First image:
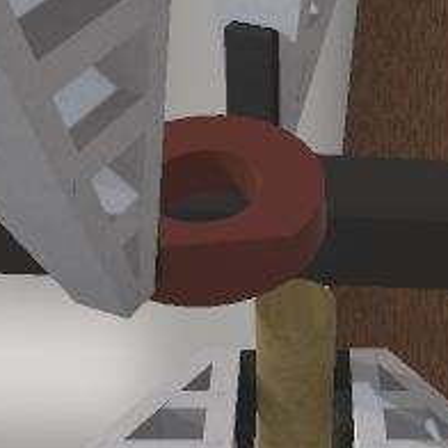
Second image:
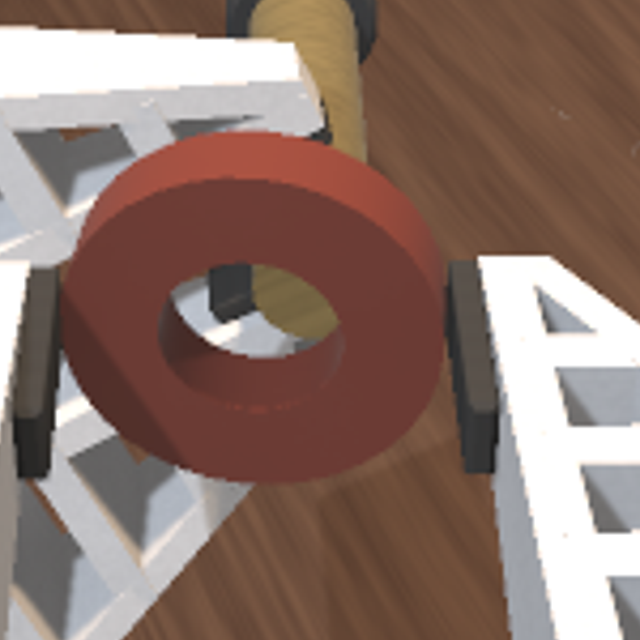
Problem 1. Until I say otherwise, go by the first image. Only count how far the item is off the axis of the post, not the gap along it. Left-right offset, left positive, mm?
9.5 mm

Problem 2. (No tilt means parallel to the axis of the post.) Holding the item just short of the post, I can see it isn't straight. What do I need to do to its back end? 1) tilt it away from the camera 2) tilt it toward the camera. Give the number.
1

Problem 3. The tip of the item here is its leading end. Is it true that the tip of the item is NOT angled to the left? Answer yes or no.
yes
